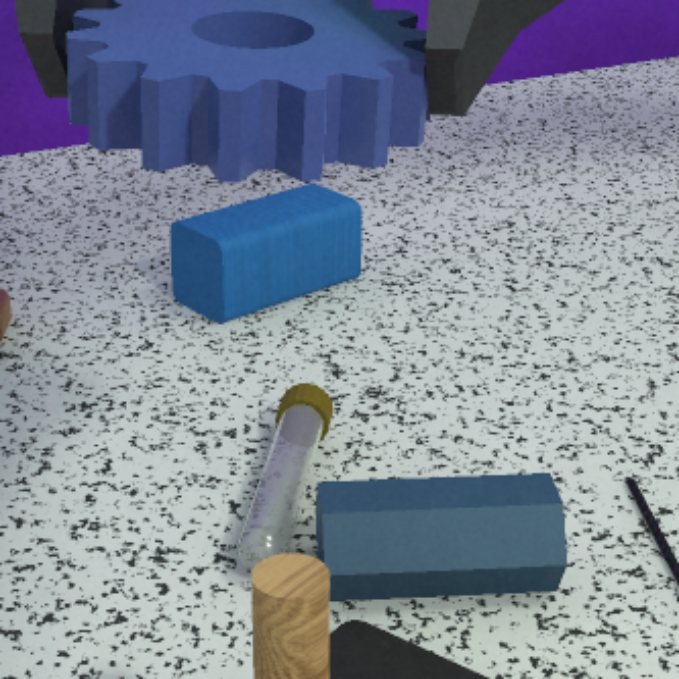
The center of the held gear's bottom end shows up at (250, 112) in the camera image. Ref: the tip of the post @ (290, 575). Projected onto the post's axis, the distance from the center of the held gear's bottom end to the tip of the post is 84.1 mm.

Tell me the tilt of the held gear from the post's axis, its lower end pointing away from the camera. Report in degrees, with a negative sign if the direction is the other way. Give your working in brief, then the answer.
If it were straight, the held gear would be seen about 74° from end-on
It's seen about 70° from end-on
Its upper end leans 74 - 70 = 4° closer to the camera, so its lower end points farther from the camera
Final answer: +4
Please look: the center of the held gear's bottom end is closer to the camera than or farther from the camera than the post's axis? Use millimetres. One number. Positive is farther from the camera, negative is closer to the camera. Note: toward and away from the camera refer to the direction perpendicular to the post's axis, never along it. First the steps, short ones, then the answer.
Lower end at (250, 112), post at (290, 575)
Gap along the axis ≈ 84.1 mm
Pushed straight on, it lands at (260, 599)
Its miss has a component of 23.3 px closer to the camera
Scale that way ≈ 3.45 px/mm
Offset = 23.3 / 3.45 = 6.8 mm
Final answer: -6.8
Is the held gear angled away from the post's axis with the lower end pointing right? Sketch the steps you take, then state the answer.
Lower end at (250, 112)
10 mm back along its center line: (252, 45)
If it were straight, that would be at (249, 43)
The difference has a component of 3.1 px right
At about 7.1 px/mm, that's 3.1 / 7.1 = 0.4 mm
Its upper end leans asin(0.4 / 10) = 2° that way, so its lower end points left
Final answer: No
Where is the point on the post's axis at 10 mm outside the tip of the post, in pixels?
(290, 525)
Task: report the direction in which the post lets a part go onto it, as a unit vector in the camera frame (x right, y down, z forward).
[0.01, 0.92, 0.40]
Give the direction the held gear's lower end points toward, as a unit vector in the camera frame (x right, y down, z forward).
[-0.04, 0.89, 0.46]
